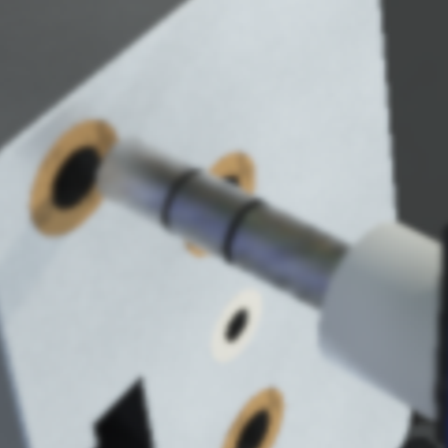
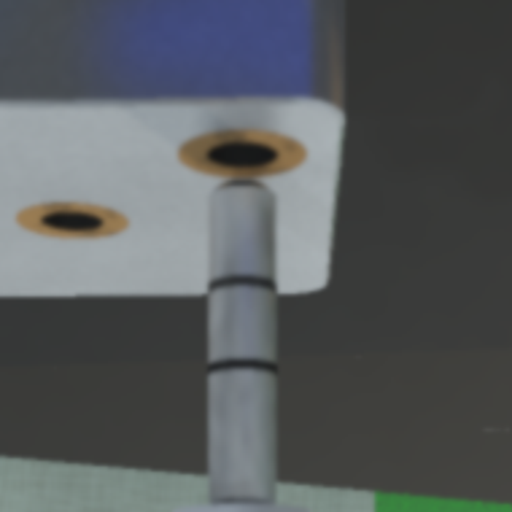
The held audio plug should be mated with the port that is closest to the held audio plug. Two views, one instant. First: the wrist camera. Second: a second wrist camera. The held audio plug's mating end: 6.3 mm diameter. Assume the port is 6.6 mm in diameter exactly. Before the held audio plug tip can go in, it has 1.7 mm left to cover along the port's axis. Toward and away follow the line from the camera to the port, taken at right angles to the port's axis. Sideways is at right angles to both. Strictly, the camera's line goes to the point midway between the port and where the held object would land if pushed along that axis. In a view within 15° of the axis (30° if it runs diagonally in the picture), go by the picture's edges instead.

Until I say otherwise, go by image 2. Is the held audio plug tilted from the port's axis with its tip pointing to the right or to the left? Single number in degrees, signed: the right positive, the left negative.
0
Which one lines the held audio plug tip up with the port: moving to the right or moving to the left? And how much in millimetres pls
0.0 mm
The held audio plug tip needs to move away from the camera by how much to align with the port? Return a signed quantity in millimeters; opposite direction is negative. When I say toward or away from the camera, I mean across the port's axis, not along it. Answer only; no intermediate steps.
-3.4
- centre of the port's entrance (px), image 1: (75,177)
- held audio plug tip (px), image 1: (114,164)
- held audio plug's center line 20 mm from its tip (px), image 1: (275,247)
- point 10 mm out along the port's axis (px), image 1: (153,218)
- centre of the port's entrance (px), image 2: (242,154)
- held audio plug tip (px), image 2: (242,187)
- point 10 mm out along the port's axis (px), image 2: (242,266)
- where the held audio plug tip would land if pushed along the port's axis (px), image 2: (242,168)
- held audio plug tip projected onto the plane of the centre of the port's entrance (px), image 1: (101,157)
